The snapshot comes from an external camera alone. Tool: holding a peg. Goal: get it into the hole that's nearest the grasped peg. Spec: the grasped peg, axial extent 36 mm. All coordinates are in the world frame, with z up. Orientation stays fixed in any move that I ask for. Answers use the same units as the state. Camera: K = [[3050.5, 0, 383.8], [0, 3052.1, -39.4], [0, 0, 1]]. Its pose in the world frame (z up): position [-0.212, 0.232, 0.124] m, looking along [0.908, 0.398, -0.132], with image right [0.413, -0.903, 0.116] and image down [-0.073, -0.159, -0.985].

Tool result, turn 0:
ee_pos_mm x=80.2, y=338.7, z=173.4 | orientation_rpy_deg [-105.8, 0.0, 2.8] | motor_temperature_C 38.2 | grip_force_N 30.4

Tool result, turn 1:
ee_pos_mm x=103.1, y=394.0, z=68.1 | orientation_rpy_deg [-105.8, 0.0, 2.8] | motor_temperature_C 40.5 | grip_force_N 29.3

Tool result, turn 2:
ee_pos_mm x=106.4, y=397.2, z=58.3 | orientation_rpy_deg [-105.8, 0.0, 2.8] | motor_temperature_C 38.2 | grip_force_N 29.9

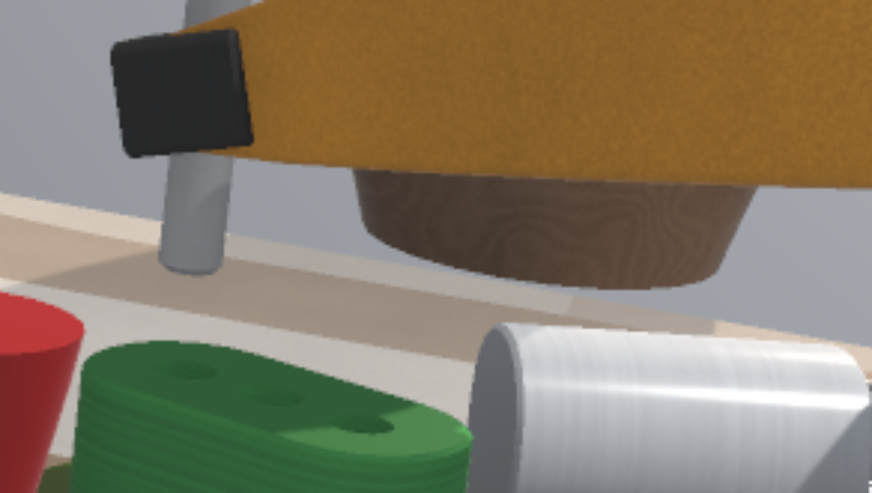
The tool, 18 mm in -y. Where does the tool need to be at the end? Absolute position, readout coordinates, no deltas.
x=106.4, y=379.2, z=58.3
